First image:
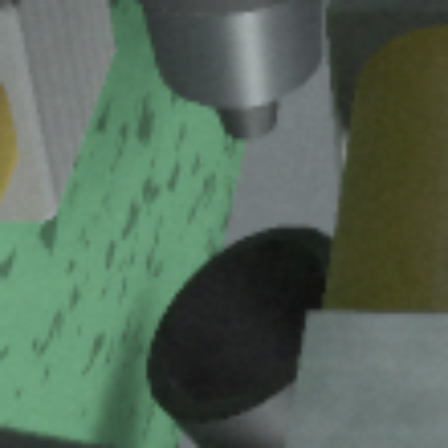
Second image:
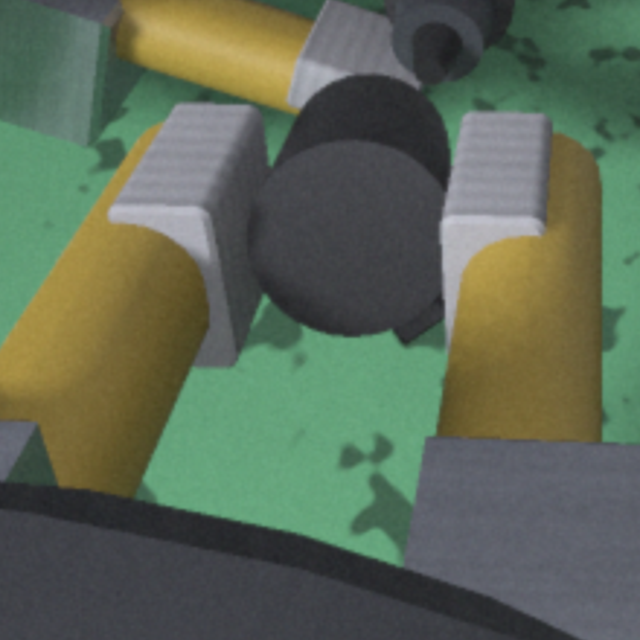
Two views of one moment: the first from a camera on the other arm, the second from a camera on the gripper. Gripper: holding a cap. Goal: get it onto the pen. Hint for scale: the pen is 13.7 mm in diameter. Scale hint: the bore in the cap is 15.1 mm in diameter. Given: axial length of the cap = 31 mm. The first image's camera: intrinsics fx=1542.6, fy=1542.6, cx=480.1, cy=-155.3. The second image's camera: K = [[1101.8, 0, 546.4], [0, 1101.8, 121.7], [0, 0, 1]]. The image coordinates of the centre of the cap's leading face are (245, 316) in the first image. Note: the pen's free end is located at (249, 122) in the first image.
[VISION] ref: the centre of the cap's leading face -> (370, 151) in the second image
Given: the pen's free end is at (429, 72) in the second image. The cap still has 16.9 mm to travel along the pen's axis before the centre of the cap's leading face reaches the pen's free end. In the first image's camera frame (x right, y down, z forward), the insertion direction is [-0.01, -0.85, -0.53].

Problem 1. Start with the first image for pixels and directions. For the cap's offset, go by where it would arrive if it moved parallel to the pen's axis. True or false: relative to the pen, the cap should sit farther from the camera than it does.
True
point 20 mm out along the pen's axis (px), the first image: (270, 302)
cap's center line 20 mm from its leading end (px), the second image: (360, 203)
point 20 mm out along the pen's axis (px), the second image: (403, 170)
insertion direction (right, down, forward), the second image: [0.06, -0.59, 0.80]
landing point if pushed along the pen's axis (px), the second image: (395, 70)
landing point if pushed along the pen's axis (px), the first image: (224, 160)

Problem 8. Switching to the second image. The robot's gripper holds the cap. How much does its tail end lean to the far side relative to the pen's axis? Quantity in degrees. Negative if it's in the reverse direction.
-24.7
